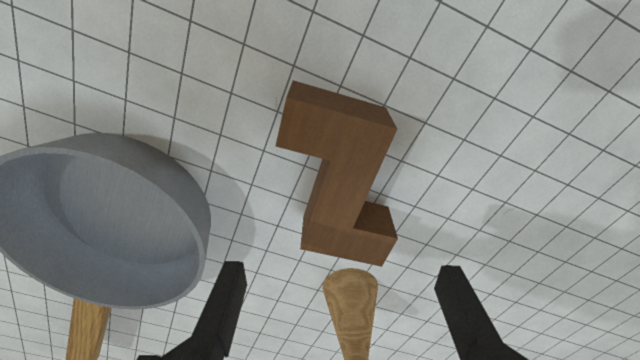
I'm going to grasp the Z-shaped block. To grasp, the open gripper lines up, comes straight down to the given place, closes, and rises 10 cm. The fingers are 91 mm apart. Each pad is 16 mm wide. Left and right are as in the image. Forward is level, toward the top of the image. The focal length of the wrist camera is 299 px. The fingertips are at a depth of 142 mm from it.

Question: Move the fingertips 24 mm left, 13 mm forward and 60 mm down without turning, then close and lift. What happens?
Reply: It's held firmly, and lifts cleanly.

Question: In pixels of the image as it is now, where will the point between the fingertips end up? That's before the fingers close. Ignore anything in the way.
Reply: (298, 183)

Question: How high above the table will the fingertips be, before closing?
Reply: 18 mm

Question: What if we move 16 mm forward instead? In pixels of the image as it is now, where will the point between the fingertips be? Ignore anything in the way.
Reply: (342, 250)

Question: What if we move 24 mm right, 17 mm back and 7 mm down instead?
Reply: (385, 286)

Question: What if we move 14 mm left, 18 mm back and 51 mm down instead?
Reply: (315, 231)

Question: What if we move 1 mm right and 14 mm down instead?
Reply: (342, 253)

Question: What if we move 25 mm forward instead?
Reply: (343, 236)

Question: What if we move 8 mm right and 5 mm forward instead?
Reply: (358, 268)

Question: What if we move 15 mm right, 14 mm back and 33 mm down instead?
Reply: (362, 246)

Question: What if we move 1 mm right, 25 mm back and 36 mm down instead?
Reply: (338, 256)
